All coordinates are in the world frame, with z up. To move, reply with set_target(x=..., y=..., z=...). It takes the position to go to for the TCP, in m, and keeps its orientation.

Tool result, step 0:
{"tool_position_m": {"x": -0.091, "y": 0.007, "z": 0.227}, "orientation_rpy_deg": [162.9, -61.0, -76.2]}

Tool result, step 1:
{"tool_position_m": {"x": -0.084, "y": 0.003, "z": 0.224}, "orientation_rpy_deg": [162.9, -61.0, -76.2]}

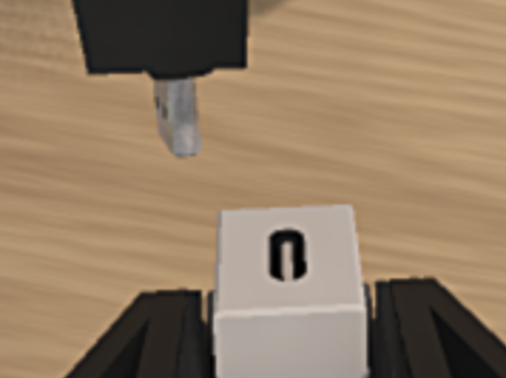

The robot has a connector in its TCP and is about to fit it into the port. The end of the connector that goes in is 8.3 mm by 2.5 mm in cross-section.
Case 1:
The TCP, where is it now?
{"x": -0.084, "y": 0.003, "z": 0.224}
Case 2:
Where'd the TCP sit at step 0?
{"x": -0.091, "y": 0.007, "z": 0.227}
